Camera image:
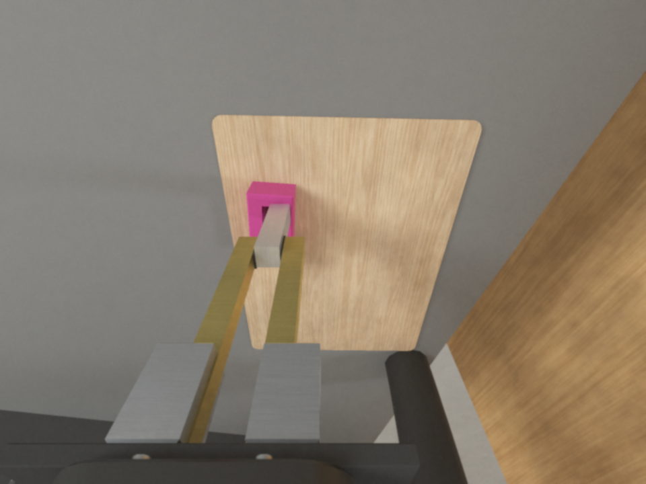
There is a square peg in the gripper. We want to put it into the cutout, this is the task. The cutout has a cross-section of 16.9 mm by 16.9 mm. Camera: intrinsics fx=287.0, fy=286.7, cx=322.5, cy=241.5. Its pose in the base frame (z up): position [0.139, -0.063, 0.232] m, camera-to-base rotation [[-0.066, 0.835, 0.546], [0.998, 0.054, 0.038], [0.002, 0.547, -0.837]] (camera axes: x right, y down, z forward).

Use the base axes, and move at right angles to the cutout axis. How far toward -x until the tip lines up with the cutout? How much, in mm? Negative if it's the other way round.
-5.3
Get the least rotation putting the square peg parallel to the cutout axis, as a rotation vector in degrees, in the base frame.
[0, 2, 0]
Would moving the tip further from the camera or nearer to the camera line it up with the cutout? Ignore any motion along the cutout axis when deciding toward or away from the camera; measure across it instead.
Further
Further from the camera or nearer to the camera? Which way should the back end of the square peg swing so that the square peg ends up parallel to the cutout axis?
Further
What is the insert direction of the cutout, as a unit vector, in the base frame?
[0.00, 0.00, -1.00]
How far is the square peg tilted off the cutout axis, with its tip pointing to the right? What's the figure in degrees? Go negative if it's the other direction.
1
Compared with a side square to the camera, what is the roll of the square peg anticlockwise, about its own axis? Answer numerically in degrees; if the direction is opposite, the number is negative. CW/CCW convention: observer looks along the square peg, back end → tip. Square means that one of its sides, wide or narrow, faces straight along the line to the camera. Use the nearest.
19
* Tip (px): (280, 212)
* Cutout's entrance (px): (272, 216)
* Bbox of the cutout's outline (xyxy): [261, 206, 283, 225]
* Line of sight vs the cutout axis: 30 deg
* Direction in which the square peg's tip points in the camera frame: [-0.01, -0.51, 0.86]
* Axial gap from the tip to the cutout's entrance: 3.2 mm
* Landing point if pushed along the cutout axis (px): (281, 210)
